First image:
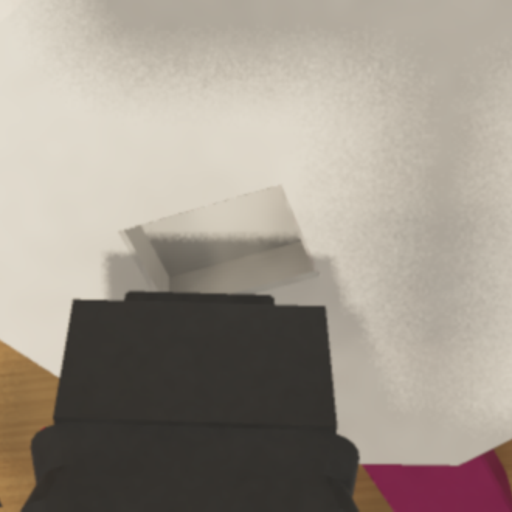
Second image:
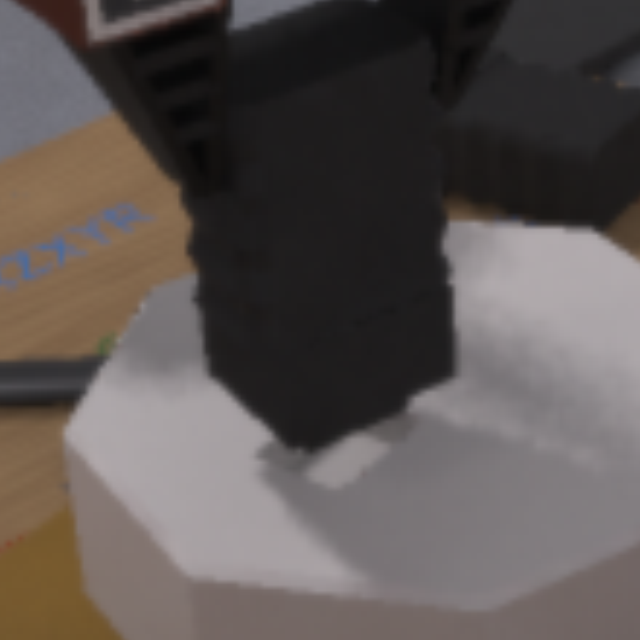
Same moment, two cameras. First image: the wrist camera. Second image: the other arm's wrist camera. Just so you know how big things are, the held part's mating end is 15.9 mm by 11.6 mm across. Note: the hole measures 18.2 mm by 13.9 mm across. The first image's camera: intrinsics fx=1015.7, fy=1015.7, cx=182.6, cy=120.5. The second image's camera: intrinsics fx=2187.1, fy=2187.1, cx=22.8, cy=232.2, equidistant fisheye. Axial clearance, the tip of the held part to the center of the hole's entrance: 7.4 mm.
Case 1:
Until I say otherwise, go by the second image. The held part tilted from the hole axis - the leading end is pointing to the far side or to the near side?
far side
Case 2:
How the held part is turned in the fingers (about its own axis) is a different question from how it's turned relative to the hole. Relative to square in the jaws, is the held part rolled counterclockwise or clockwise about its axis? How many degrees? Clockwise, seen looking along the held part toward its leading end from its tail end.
0°
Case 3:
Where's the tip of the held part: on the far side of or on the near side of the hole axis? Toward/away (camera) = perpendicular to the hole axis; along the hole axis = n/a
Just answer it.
near side
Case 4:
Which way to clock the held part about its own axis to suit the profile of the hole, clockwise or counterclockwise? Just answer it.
counterclockwise
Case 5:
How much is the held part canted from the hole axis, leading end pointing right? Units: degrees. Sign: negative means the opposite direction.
1
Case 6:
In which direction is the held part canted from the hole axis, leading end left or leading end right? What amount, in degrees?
right, 1°
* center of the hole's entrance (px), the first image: (220, 254)
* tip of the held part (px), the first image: (199, 327)
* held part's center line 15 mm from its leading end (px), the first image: (195, 444)
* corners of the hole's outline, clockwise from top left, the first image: (123, 233), (278, 188), (314, 274), (168, 313)
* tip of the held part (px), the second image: (335, 412)
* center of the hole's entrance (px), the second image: (338, 437)
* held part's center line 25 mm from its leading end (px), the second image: (319, 251)
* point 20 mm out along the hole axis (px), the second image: (329, 311)
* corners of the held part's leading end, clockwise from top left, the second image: (264, 414), (360, 372), (406, 410), (308, 455)
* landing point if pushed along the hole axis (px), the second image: (338, 458)
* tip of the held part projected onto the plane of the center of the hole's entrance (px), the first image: (198, 279)
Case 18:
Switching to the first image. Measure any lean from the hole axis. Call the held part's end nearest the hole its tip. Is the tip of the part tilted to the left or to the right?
The tip is tilted to the right.
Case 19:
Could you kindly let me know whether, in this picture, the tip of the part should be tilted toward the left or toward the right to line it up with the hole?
The tip should be tilted toward the left.
